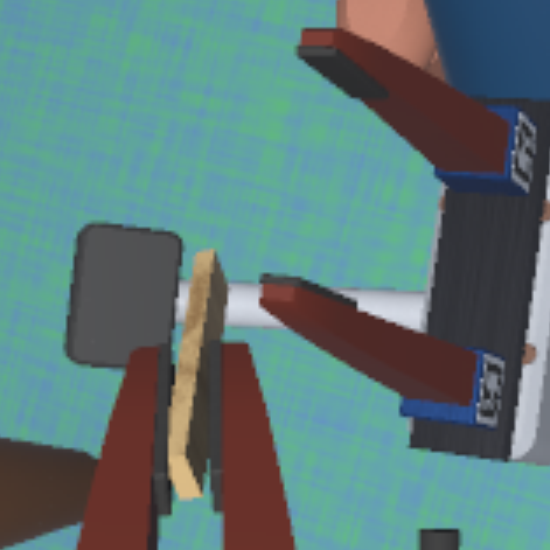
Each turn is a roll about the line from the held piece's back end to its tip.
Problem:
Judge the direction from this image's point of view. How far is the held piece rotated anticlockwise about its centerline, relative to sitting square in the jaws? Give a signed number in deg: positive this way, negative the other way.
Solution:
13
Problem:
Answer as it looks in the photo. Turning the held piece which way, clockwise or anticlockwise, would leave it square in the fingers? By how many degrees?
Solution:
clockwise, 13°
